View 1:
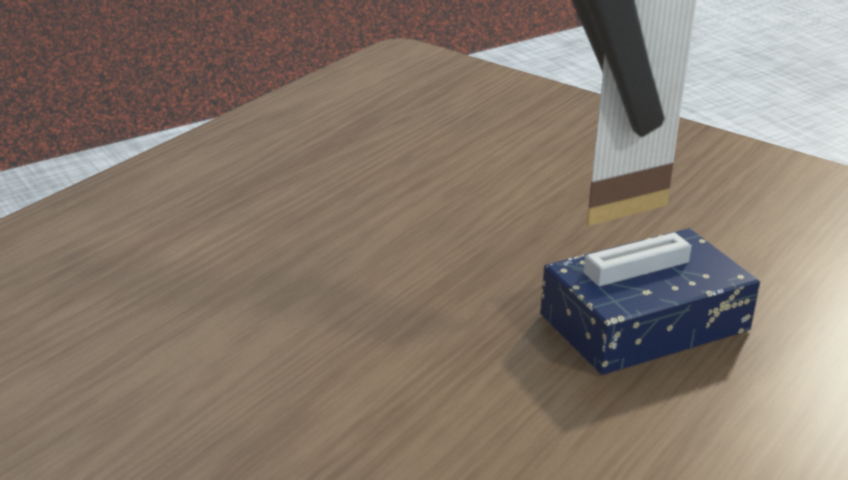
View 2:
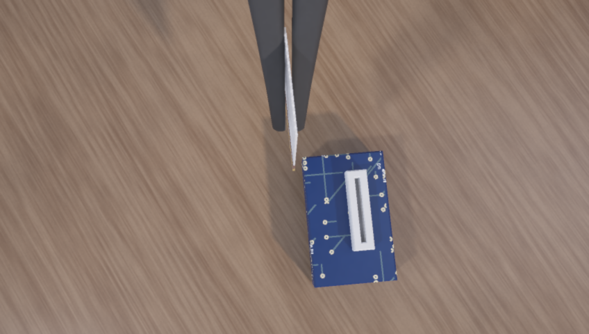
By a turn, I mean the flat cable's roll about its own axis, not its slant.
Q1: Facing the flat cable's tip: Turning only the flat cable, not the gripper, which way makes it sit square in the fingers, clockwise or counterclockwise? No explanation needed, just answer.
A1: counterclockwise
